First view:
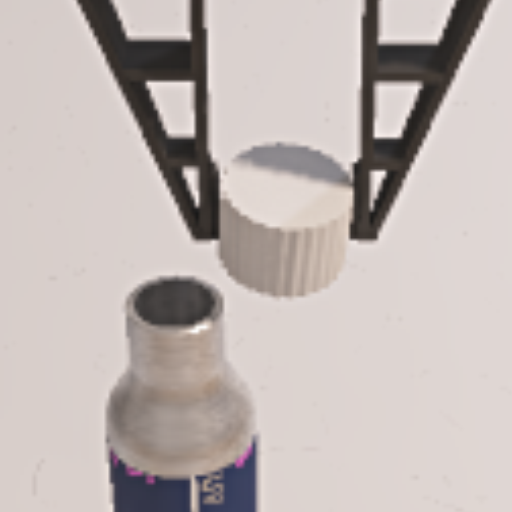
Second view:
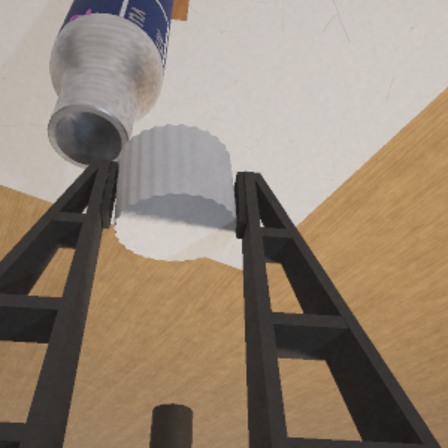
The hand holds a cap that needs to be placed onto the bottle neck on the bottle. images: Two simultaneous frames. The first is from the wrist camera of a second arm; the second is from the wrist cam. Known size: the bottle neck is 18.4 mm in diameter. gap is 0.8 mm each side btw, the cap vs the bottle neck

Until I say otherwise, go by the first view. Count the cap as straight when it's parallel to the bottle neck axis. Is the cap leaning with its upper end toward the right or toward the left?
Its upper end is leaning toward the right.

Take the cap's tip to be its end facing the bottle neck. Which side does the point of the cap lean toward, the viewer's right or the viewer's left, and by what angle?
The viewer's left, 4°

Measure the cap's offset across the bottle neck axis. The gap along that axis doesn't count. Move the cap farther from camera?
No

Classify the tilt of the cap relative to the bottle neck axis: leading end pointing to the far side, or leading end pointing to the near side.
Far side

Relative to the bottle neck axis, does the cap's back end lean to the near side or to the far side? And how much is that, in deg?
8° to the near side

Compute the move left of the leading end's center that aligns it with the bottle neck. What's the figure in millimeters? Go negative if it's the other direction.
20.0
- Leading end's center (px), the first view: [281, 253]
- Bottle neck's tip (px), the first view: [174, 303]
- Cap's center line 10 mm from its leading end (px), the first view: [285, 212]
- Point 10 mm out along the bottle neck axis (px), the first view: [171, 259]
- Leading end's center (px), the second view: [174, 165]
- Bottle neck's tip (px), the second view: [88, 140]
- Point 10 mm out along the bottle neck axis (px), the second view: [80, 169]
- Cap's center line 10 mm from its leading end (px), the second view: [175, 203]
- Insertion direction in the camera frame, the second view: [0.03, -0.76, 0.64]
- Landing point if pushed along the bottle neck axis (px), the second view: [177, 138]
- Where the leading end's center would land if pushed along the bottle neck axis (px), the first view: [281, 294]
